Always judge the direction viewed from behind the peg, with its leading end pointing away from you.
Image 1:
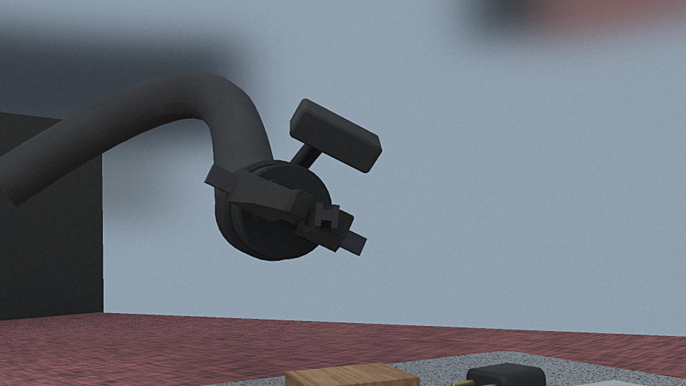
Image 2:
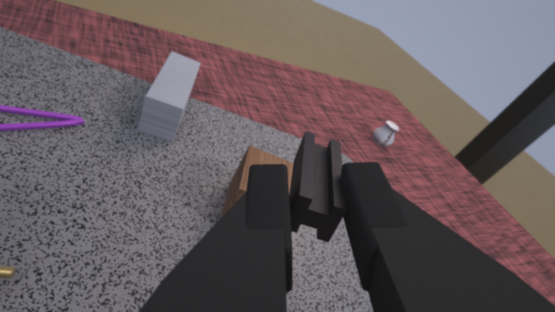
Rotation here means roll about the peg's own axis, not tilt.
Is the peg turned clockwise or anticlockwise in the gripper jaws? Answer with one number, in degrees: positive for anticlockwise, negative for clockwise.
-18
